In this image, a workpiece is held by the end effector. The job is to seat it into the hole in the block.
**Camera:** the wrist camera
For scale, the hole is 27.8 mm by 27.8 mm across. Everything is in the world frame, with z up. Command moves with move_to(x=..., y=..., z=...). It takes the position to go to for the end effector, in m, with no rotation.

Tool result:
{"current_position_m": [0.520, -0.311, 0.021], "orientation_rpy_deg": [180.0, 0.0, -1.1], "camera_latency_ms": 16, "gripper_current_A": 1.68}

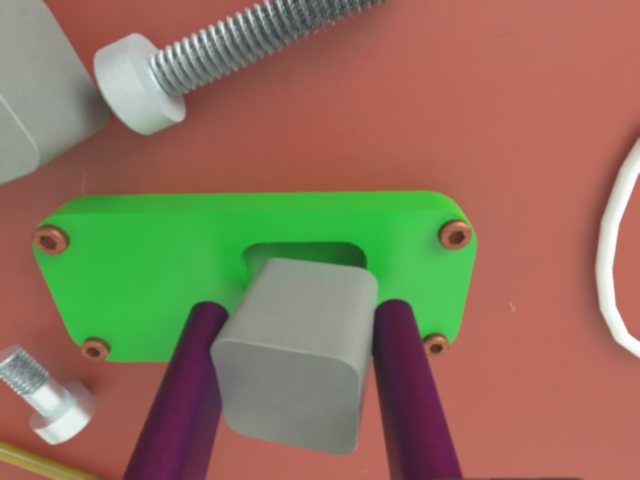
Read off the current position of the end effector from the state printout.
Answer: [0.520, -0.311, 0.021]
